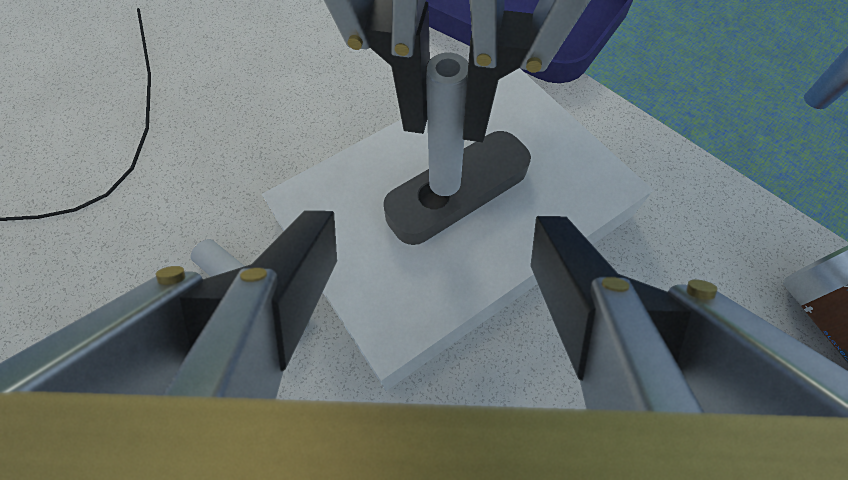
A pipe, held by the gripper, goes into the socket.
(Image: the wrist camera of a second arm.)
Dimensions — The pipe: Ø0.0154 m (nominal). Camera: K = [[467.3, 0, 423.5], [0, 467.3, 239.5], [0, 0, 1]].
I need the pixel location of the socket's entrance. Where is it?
(433, 195)

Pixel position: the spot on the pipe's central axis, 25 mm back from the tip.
(445, 152)

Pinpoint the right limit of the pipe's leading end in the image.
(460, 183)

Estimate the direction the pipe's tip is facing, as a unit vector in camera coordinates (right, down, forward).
[0.03, 0.42, 0.90]

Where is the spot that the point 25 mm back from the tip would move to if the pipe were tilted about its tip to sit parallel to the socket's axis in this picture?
(447, 150)

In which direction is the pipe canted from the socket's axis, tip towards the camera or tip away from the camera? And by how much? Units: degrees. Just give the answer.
2° away

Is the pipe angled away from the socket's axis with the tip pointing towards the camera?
No

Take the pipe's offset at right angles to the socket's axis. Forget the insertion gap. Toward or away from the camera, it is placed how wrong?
Too far away from the camera

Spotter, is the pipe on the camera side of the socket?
No
